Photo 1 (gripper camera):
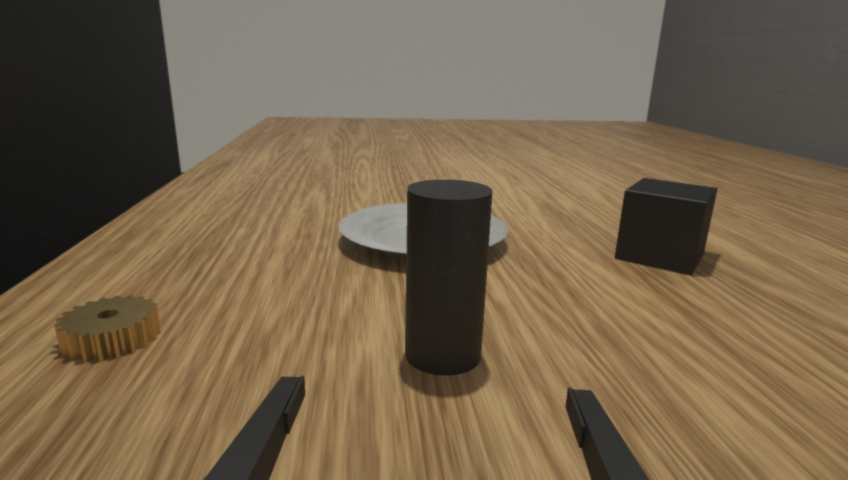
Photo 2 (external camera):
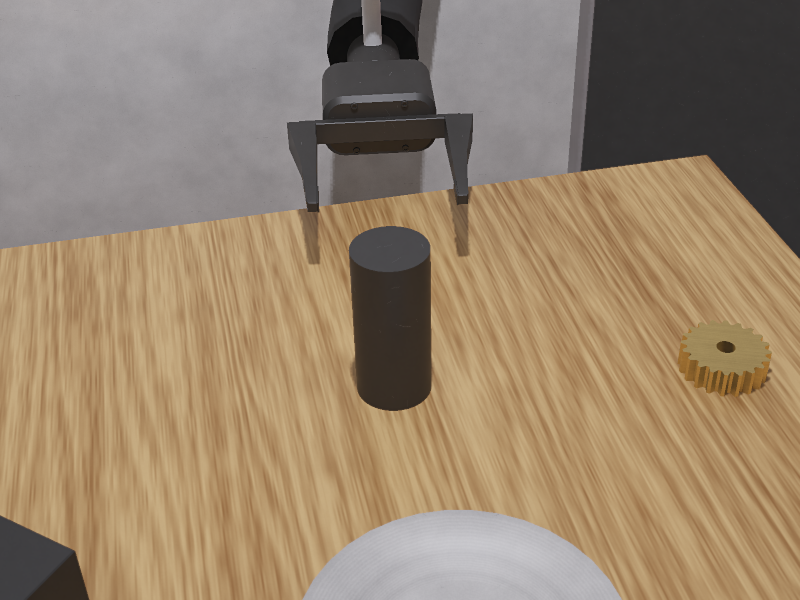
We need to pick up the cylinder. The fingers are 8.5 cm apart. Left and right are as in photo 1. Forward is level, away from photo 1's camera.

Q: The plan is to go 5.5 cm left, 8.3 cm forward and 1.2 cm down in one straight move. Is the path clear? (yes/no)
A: yes
